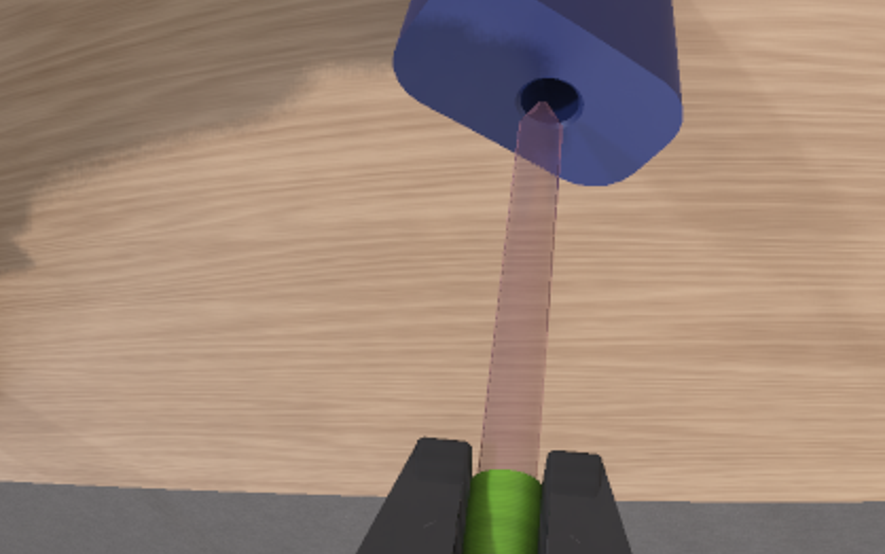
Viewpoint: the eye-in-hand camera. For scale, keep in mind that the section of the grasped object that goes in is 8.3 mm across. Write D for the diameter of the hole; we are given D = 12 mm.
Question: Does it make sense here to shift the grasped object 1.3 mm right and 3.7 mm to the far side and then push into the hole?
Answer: Yes. It's already straight, so go ahead.
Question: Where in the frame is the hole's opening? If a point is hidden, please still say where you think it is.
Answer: (549, 104)
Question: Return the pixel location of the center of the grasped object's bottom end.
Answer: (542, 105)
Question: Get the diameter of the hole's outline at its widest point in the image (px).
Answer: 59
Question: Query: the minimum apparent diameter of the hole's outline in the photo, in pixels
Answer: 45
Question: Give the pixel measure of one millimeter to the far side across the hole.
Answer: 3.8
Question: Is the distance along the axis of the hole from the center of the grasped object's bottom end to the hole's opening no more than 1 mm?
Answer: No
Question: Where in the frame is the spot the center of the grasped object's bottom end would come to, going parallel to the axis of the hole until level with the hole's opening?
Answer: (544, 89)
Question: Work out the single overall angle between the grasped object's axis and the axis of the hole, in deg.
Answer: 0
